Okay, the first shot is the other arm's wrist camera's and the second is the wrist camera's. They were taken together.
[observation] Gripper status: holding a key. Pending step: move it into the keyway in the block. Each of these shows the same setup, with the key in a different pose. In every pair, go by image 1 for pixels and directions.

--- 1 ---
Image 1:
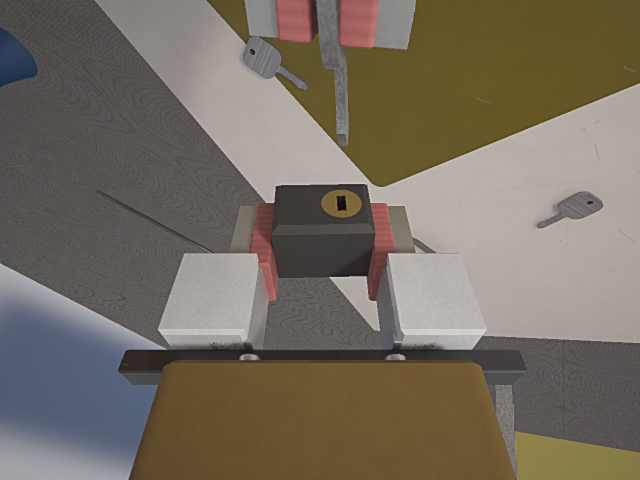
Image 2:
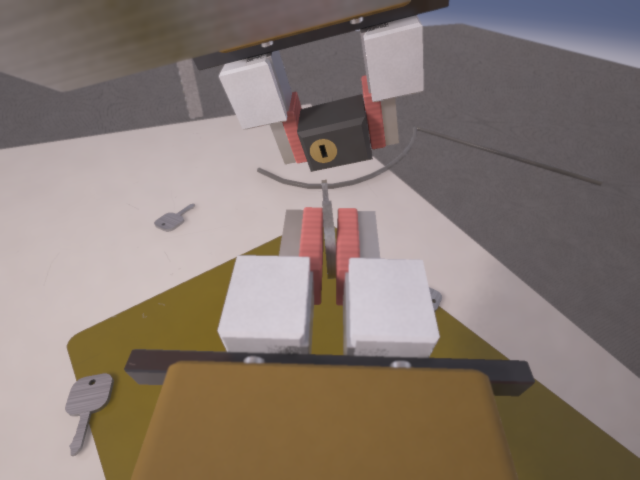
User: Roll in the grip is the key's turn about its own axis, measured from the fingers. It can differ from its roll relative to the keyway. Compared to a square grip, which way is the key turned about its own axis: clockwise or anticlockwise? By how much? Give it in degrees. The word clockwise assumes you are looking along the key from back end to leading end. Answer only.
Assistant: Anticlockwise, 3°
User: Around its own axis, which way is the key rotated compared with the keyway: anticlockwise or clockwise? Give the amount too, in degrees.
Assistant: Clockwise, 12°
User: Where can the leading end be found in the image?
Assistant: (343, 144)

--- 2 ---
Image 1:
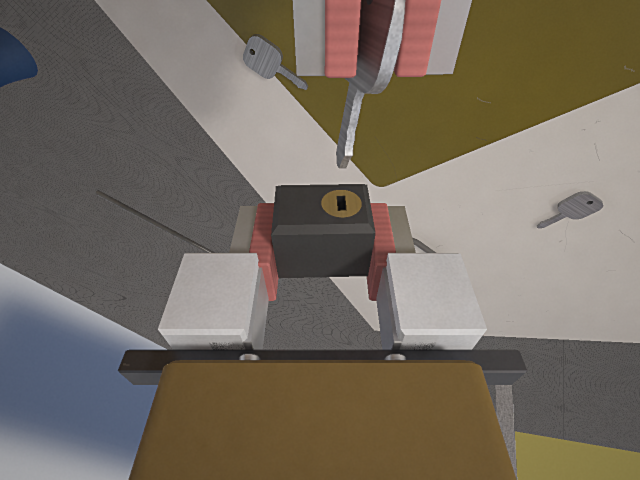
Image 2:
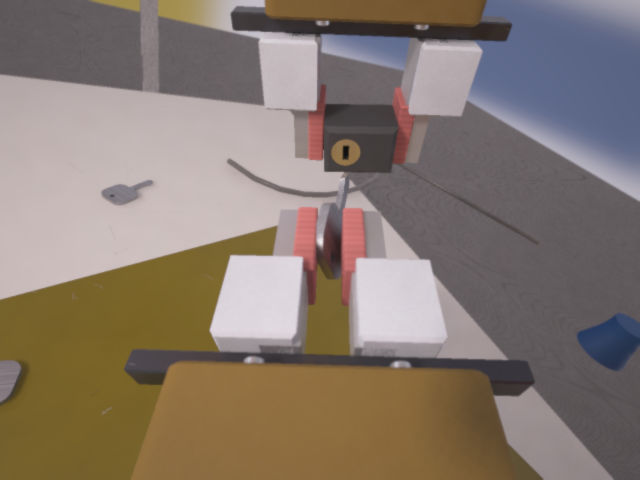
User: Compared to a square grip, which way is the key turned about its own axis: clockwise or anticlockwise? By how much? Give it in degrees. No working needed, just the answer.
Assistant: Anticlockwise, 17°
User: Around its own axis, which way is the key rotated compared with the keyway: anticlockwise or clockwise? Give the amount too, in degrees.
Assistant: Anticlockwise, 16°
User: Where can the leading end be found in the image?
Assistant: (341, 166)

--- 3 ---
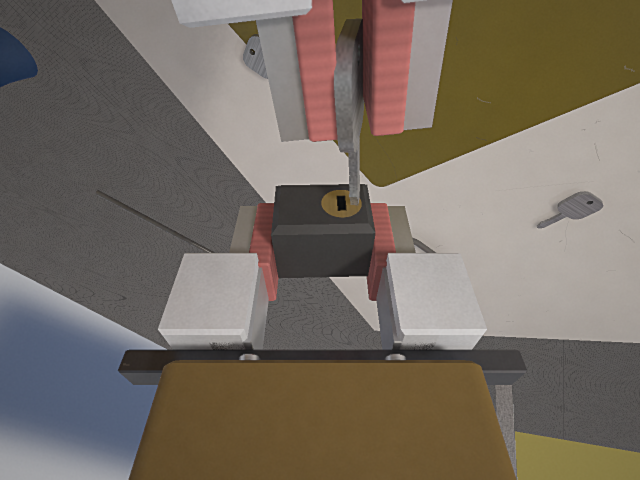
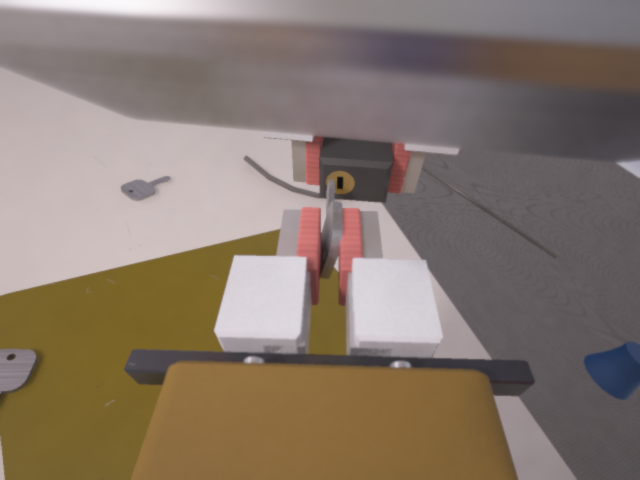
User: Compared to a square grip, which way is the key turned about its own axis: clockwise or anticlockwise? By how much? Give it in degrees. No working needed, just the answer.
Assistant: Clockwise, 12°
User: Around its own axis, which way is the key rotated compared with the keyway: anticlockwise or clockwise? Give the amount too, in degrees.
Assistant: Clockwise, 12°
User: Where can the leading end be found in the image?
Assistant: (354, 203)

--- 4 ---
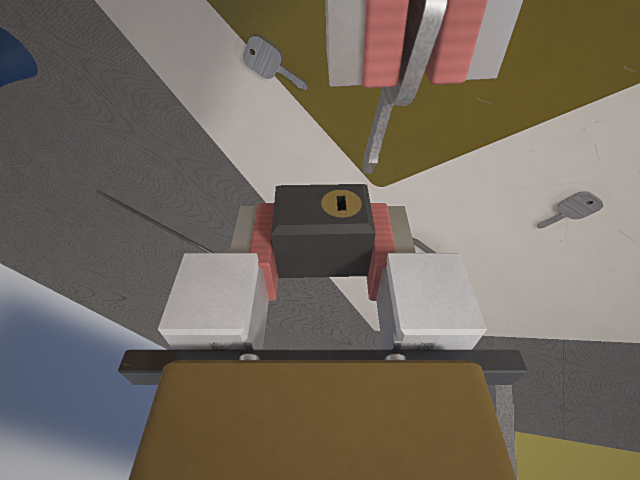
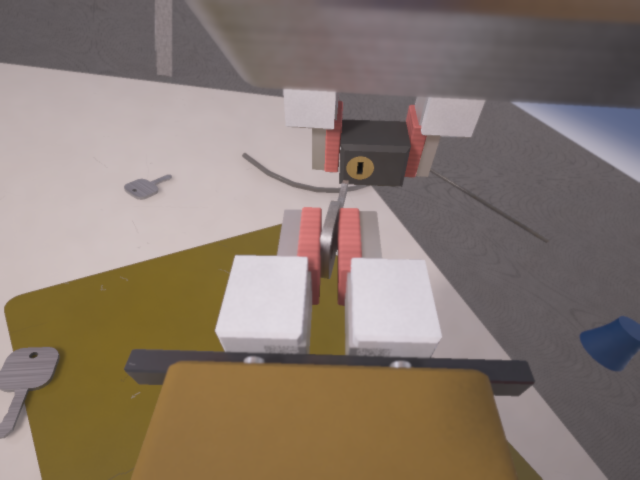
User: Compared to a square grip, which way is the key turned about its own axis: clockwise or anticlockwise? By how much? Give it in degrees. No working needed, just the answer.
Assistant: 0°
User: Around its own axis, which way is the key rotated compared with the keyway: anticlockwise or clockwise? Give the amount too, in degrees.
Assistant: 0°
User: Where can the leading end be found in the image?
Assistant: (367, 171)
